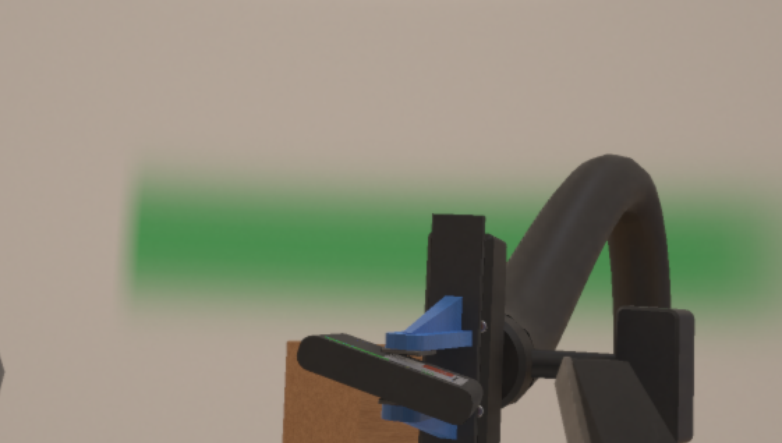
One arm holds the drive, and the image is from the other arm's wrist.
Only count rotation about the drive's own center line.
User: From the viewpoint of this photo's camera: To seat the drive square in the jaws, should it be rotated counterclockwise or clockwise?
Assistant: Counterclockwise
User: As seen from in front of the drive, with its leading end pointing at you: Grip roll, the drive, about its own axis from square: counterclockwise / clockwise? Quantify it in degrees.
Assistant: Clockwise, 15°
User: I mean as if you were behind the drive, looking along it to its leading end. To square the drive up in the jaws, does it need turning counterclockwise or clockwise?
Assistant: Clockwise
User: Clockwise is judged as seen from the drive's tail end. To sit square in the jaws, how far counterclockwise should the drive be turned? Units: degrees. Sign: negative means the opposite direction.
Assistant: -15
